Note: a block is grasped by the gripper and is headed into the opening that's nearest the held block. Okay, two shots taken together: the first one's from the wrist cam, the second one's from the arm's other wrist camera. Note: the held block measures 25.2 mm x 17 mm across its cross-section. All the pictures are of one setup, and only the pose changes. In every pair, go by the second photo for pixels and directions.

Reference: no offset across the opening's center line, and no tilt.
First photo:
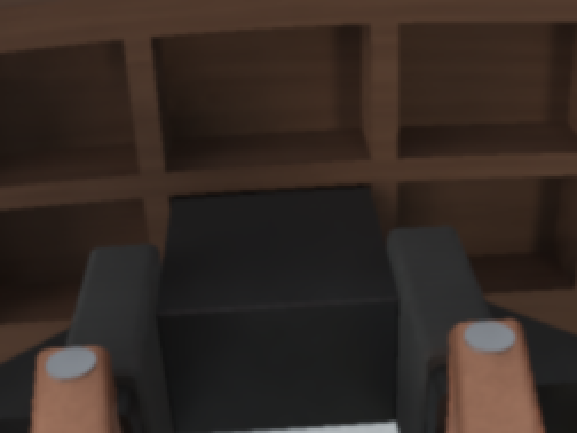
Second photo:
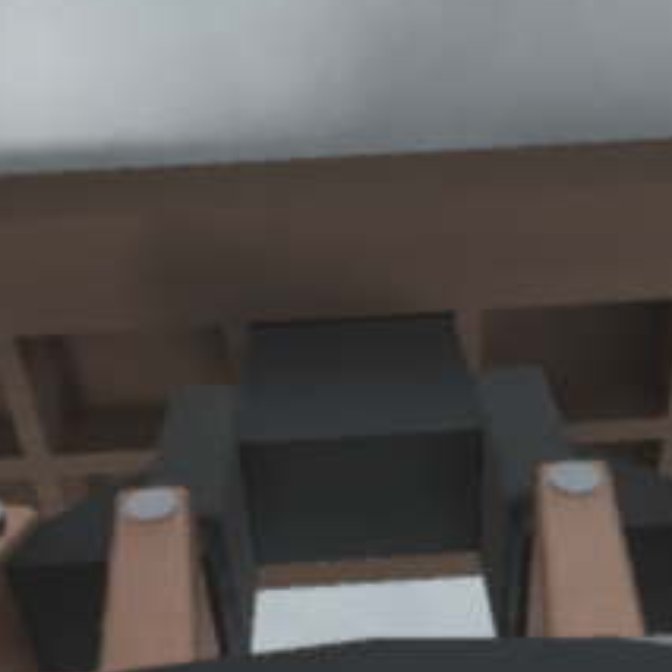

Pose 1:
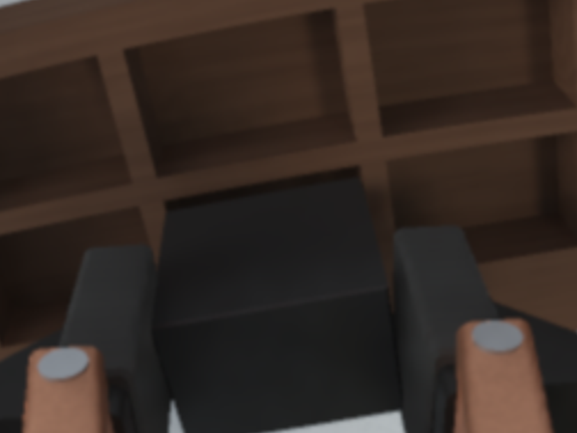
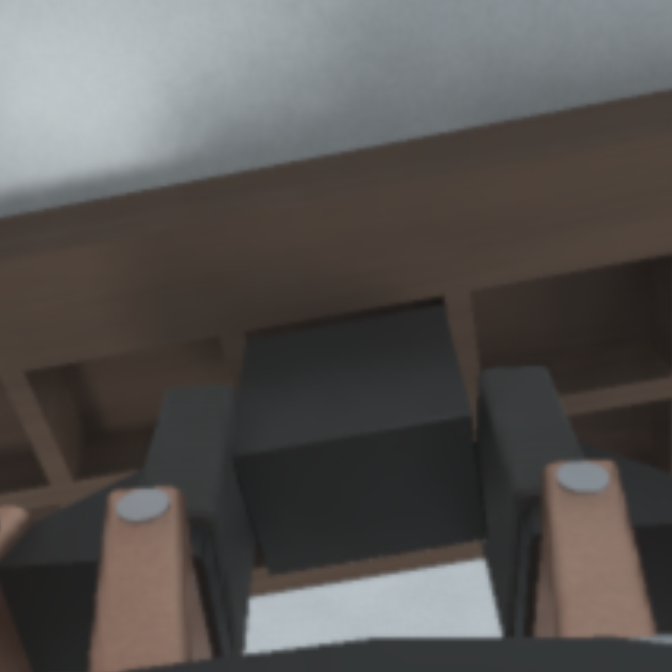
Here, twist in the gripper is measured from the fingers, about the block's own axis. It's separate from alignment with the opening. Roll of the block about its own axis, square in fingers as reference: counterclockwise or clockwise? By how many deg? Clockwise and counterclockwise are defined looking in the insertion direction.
counterclockwise, 7 degrees

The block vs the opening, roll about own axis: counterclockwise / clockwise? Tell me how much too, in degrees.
0 degrees

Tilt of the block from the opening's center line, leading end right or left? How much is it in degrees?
0 degrees

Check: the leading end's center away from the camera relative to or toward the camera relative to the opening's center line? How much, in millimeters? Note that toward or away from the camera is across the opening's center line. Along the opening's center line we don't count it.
toward, 0.2 mm

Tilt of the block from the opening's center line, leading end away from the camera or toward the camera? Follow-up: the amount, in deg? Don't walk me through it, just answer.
0 degrees

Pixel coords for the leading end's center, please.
(356, 380)

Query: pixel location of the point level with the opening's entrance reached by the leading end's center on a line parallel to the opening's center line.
(356, 373)
